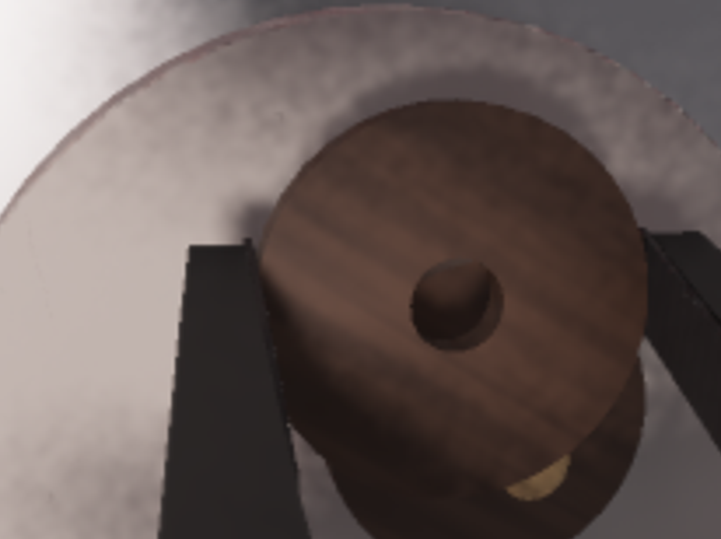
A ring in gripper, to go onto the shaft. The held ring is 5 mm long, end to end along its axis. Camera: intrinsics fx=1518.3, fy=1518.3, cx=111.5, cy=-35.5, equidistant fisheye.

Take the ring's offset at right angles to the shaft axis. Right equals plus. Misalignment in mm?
-11 mm
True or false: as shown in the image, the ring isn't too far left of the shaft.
False
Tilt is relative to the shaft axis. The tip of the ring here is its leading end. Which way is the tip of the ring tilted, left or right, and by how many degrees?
Right, 2 degrees
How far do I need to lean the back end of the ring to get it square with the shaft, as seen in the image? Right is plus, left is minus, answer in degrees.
2°
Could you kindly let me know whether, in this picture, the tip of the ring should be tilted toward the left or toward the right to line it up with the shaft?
The tip should be tilted toward the left.
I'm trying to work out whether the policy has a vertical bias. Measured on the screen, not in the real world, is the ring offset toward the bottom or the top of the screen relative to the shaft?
Top
